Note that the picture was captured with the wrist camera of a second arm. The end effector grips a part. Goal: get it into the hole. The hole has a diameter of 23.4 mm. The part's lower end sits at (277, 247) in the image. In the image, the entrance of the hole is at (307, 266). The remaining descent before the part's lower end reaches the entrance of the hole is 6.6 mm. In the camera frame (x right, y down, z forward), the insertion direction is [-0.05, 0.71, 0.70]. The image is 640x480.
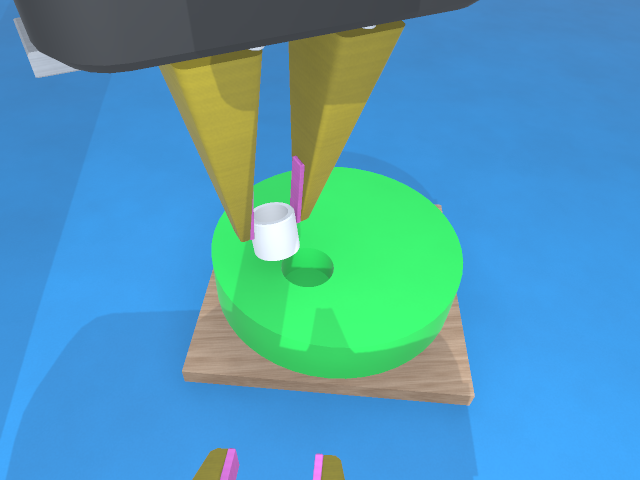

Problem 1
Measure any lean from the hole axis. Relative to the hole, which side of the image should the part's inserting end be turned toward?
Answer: Left

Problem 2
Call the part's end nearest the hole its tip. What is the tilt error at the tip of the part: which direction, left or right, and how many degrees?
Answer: Right, 8°

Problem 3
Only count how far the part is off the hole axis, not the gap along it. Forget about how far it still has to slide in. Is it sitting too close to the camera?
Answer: No

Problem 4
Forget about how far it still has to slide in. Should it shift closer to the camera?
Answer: Yes

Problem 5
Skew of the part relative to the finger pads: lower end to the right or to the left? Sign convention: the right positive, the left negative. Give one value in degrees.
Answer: 2

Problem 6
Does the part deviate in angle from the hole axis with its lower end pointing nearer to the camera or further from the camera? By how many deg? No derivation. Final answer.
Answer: 12 deg nearer

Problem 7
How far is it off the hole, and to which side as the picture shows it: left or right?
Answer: 13.5 mm to the left

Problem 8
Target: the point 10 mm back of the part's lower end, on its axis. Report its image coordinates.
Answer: (273, 228)

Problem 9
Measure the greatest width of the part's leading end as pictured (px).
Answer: 45

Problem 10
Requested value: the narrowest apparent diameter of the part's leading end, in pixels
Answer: 24

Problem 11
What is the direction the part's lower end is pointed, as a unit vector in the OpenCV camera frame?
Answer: [0.11, 0.84, 0.54]

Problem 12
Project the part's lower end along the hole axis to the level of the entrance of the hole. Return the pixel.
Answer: (277, 257)

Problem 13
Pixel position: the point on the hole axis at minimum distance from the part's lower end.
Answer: (308, 256)
